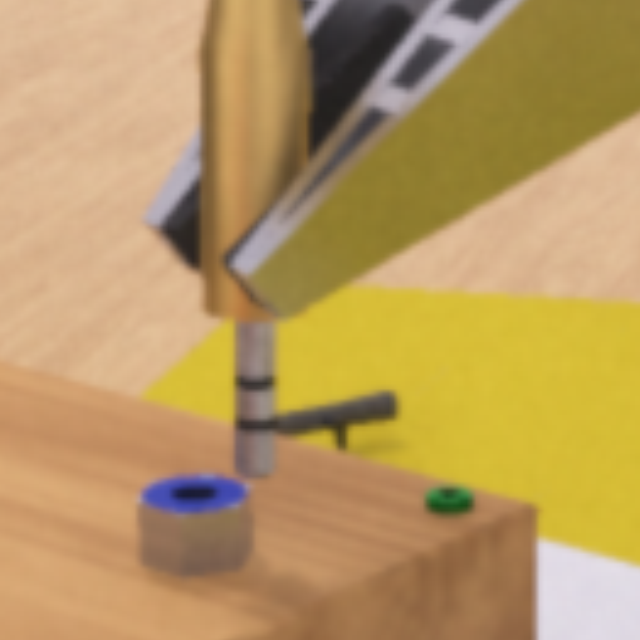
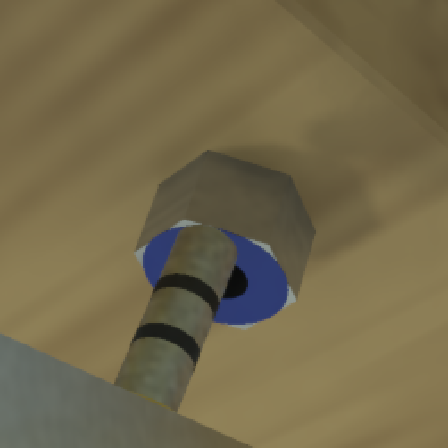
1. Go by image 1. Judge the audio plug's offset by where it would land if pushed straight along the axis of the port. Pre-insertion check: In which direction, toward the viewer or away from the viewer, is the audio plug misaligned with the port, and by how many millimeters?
Toward the viewer, 0.6 mm
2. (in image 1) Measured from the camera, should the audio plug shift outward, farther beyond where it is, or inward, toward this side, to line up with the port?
Outward
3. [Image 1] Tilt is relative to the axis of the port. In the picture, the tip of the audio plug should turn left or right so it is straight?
right
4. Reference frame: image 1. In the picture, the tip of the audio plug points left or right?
left
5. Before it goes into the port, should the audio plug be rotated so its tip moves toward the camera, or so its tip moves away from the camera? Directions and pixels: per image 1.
It should be rotated so its tip moves away from the camera.
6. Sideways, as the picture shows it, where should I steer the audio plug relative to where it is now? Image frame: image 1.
Further left
